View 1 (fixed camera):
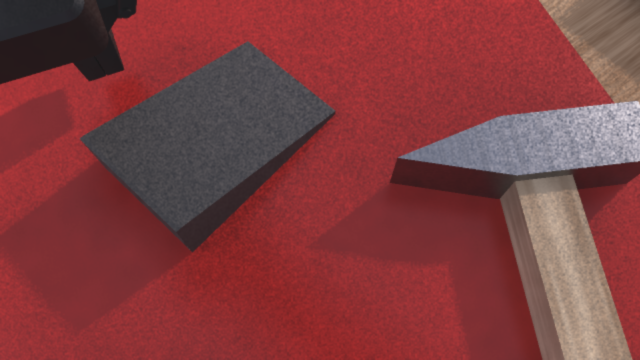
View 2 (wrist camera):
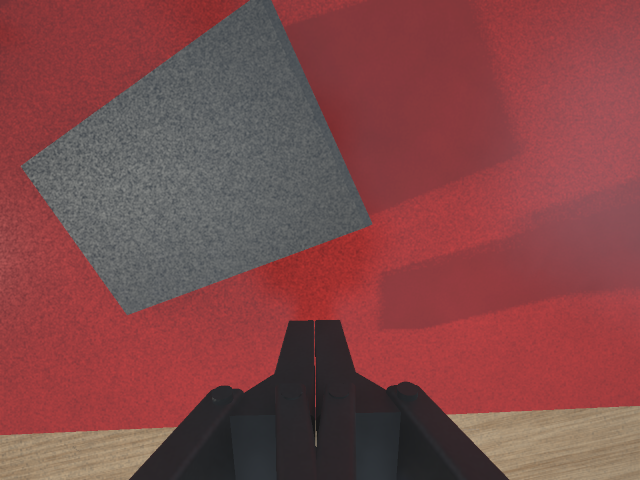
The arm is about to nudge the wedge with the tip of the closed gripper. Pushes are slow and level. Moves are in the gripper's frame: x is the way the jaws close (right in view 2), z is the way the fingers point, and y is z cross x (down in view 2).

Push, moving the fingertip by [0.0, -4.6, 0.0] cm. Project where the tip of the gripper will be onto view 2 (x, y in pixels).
[312, 214]

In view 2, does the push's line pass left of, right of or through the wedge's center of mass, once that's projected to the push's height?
Right of it

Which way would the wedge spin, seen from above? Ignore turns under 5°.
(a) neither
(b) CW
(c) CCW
c

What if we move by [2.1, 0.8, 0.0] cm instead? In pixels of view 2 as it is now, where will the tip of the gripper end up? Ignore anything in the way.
[377, 370]

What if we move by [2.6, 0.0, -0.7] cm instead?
[399, 362]
